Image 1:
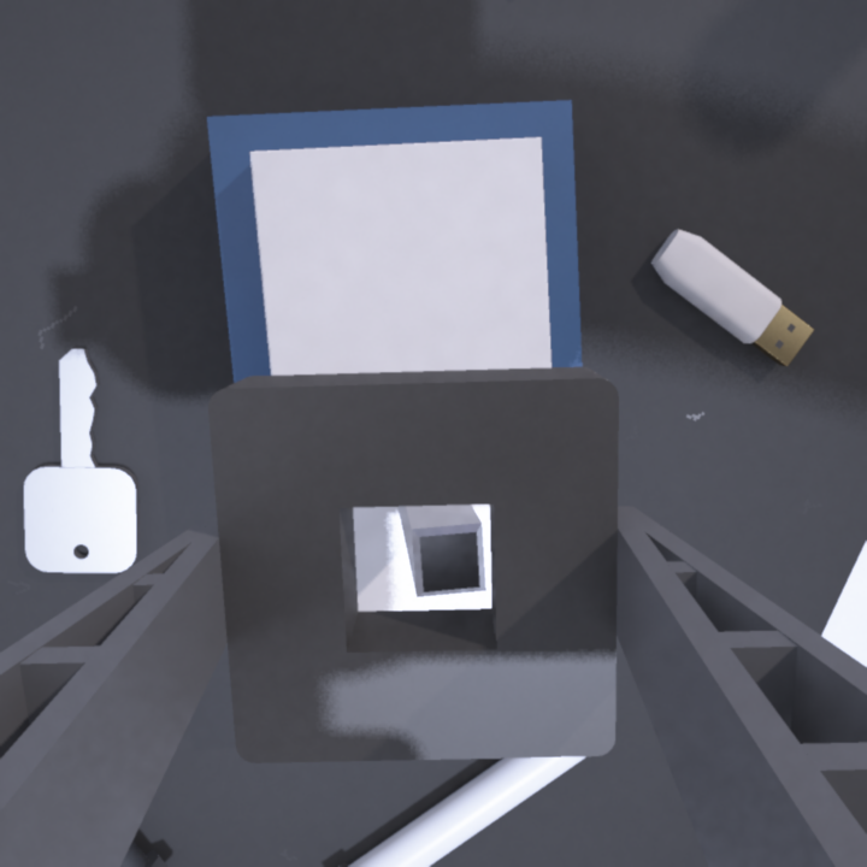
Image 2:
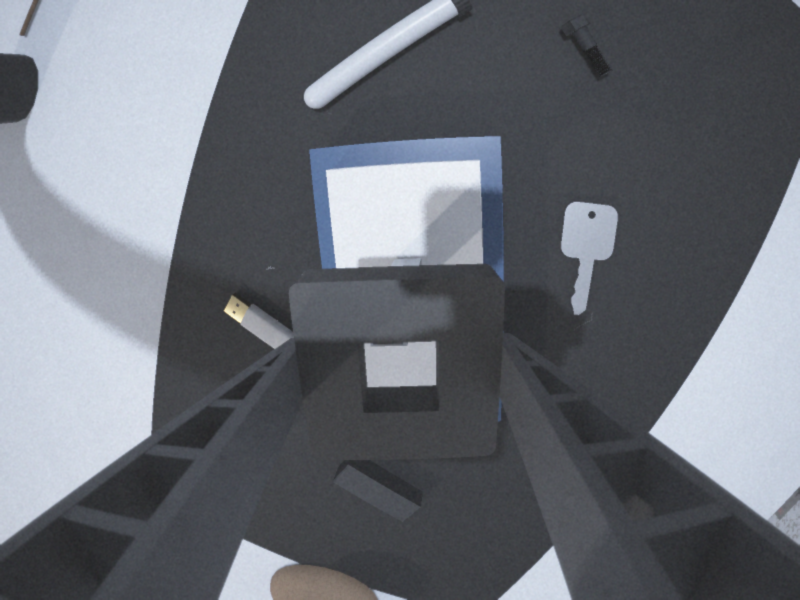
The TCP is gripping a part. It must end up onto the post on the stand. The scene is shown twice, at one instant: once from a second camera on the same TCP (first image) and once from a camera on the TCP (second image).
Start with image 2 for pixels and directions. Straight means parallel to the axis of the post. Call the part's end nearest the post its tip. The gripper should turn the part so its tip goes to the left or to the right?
So the tip goes to the right.
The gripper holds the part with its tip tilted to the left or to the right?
The tip is tilted to the left.
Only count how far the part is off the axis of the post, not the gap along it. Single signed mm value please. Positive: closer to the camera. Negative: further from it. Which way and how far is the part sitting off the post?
-3.0
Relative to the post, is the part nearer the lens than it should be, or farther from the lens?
Farther
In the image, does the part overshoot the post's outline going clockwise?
Yes.
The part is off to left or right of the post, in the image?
Right
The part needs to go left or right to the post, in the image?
Left
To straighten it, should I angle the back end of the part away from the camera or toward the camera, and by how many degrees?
Away from the camera, 4 degrees
